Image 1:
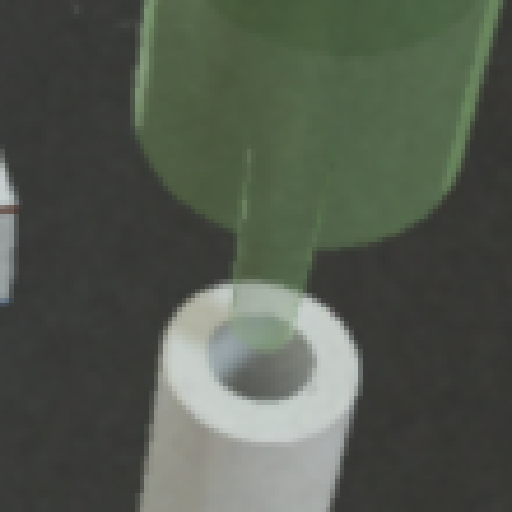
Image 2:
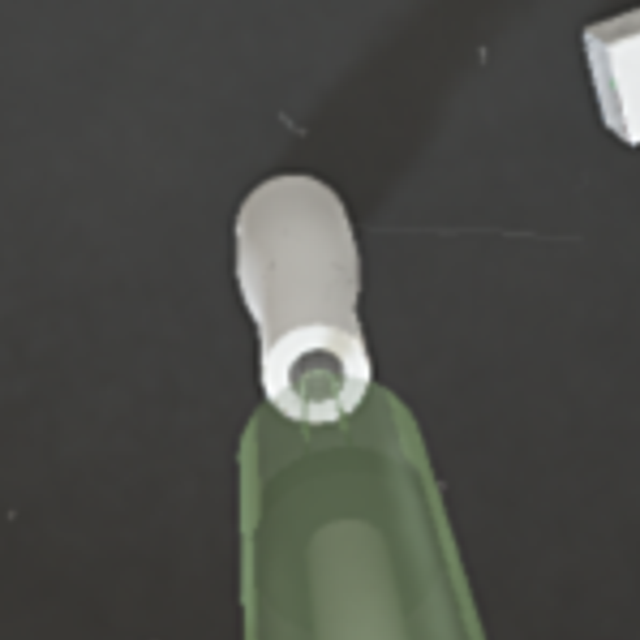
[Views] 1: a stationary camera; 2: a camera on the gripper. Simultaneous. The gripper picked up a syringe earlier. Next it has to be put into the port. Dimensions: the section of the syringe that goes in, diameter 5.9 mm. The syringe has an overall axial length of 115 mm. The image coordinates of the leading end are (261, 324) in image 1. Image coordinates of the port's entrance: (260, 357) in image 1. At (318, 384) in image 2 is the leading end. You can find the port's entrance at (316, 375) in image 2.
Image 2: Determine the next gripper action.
It's lined up and straight, so guide it straight in.

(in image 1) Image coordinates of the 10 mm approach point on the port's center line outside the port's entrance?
(275, 276)

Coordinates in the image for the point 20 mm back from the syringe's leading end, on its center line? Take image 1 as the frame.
(292, 151)

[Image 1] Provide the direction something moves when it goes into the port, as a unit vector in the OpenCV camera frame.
[0.03, 0.71, 0.71]

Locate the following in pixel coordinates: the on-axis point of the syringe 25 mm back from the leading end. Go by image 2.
(332, 465)

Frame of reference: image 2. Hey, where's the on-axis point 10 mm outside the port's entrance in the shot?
(321, 404)

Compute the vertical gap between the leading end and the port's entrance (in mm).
4.2 mm

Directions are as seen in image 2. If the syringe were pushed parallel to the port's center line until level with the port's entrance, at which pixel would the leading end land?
(316, 373)

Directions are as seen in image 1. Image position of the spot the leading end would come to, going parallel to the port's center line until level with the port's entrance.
(255, 357)
